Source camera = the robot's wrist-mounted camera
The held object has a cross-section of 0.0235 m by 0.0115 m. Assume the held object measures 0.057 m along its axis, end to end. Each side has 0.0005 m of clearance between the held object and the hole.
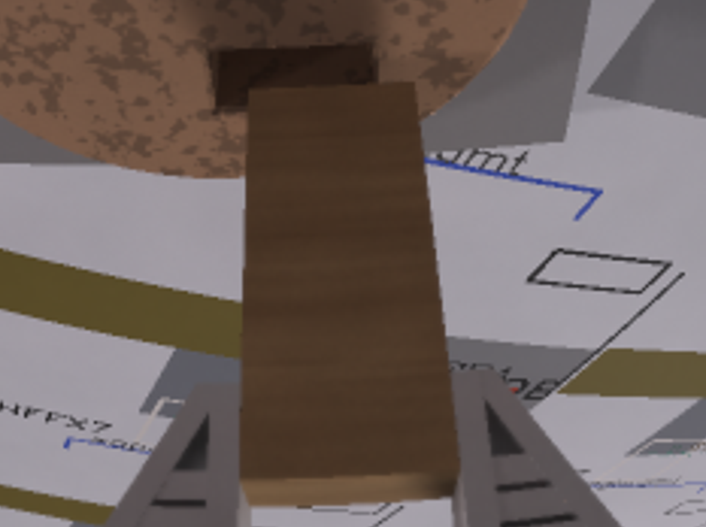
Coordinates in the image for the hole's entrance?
(292, 80)
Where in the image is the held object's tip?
(332, 111)
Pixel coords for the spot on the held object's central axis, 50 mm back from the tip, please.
(348, 438)
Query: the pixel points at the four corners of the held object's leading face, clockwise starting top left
(248, 89), (414, 81), (412, 130), (255, 138)
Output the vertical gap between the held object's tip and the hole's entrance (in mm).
6 mm
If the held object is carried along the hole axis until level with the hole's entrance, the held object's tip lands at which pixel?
(331, 79)
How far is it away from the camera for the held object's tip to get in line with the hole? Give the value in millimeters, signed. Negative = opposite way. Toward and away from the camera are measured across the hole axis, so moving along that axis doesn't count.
0
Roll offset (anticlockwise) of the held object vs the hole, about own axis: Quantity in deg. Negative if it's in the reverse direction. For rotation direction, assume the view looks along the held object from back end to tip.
0.0
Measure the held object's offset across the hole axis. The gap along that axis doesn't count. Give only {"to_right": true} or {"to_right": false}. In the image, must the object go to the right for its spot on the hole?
{"to_right": false}
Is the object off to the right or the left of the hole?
It's off to the right.
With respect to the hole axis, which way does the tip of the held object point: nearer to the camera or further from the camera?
Nearer
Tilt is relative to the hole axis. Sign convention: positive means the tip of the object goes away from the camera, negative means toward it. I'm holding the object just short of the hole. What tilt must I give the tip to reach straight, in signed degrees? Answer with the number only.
2.7
